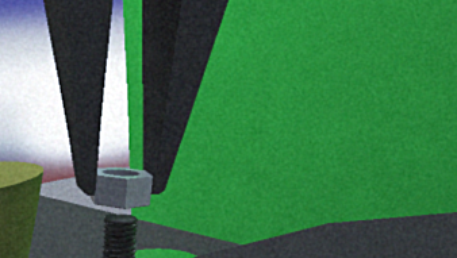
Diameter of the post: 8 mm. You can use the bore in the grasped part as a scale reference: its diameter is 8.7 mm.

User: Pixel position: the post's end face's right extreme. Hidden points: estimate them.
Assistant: [137, 218]
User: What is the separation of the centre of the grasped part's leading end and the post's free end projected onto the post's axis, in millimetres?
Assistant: 3 mm
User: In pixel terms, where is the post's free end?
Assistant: [120, 217]
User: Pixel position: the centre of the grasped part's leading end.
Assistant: [118, 201]
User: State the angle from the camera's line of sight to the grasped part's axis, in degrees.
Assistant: 77°
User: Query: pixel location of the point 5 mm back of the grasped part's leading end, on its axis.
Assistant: [120, 180]
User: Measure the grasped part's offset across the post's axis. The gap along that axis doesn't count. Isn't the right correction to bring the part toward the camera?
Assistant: Yes
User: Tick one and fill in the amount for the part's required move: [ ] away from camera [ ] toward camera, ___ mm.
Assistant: Toward camera, 3 mm
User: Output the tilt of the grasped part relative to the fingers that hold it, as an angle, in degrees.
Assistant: 2°
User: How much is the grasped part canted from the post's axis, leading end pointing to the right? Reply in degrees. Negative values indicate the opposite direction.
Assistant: -1
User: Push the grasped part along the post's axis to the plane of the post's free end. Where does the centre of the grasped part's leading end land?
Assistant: [118, 214]
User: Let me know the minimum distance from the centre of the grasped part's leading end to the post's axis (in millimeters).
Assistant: 3 mm
